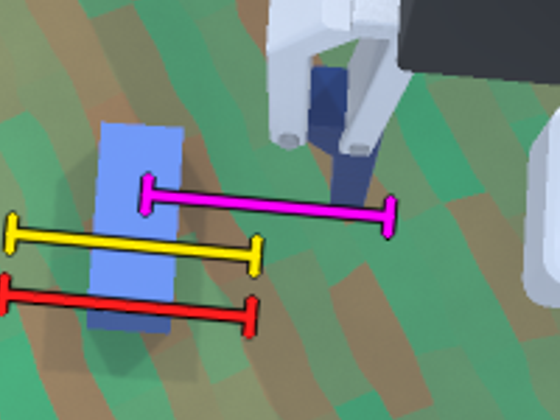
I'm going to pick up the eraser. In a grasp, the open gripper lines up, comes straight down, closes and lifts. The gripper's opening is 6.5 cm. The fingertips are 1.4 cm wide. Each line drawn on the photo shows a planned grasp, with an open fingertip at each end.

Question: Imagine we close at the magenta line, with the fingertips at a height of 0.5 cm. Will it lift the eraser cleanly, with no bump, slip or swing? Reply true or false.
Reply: false
